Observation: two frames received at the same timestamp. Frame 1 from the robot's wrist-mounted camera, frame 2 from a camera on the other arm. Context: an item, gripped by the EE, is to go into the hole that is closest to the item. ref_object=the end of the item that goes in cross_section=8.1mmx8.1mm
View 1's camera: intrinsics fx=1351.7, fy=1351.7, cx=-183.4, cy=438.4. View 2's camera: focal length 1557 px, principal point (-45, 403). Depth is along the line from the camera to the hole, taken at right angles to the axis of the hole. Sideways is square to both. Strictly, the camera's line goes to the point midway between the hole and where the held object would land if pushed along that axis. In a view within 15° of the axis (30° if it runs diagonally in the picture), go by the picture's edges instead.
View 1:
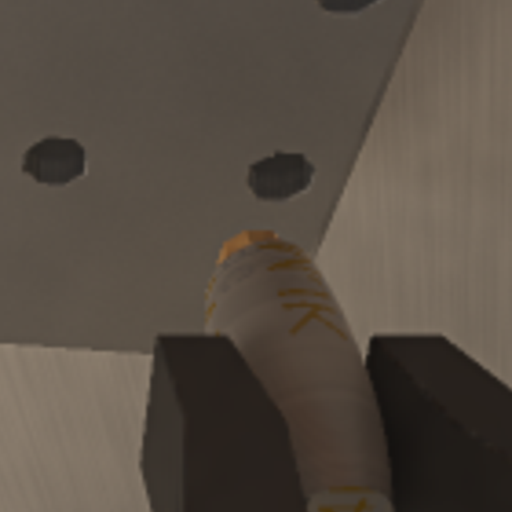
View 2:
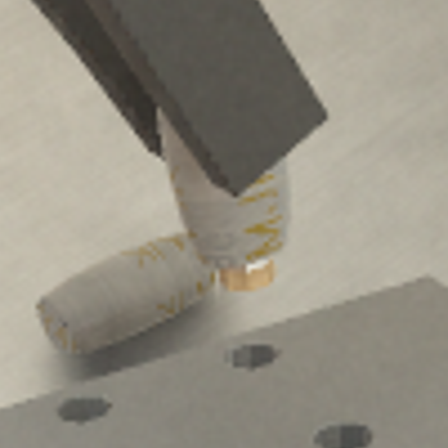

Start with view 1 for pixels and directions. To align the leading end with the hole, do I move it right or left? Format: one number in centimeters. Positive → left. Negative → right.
-0.5
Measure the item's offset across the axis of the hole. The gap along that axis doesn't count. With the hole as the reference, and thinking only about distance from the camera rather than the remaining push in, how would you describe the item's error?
Closer to the camera than the target
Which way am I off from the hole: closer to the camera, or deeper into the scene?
Closer to the camera.
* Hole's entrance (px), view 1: (280, 177)
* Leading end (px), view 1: (250, 252)
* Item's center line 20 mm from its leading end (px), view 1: (284, 368)
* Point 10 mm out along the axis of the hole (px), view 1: (288, 229)
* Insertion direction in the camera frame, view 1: [0.10, -0.80, 0.60]
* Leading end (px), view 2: (249, 281)
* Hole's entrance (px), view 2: (251, 355)
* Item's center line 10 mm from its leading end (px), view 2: (238, 223)
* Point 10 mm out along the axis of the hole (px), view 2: (246, 302)
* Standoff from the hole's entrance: 1.7 cm
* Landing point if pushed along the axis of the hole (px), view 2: (257, 373)
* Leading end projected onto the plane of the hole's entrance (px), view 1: (238, 163)
